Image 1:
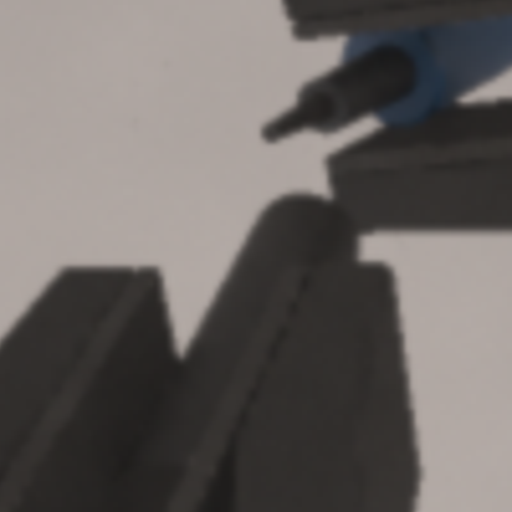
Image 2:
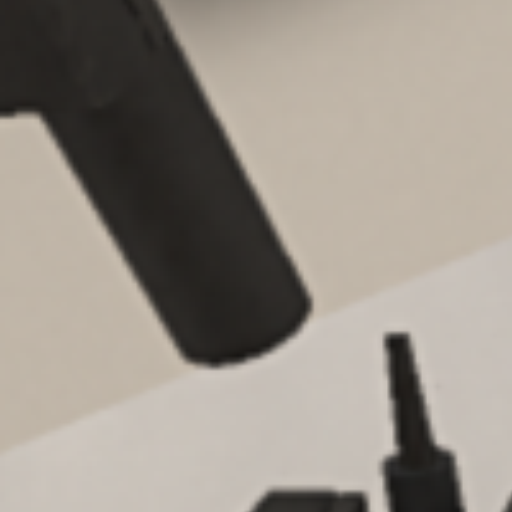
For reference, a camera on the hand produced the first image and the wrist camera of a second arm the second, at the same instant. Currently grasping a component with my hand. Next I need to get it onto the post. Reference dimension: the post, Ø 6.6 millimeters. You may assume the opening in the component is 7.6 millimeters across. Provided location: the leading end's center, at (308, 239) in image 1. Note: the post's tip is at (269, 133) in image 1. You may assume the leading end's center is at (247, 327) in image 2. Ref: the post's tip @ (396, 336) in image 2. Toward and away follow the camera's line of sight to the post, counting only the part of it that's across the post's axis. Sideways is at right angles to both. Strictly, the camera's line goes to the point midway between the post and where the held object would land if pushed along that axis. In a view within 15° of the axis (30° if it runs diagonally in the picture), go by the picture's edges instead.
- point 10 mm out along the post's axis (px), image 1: (217, 159)
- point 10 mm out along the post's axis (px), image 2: (375, 214)
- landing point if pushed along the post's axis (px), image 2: (251, 347)
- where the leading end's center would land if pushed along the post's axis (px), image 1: (315, 235)
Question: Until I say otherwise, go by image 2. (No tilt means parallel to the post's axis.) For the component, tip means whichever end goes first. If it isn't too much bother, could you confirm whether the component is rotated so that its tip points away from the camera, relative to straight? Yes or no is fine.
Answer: Yes
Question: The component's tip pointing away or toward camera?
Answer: away
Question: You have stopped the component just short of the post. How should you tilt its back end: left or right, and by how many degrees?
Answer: Right, 14°
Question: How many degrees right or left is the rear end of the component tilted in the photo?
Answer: 14° left.
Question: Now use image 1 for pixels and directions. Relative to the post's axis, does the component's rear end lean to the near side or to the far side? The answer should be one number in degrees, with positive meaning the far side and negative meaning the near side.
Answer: -9
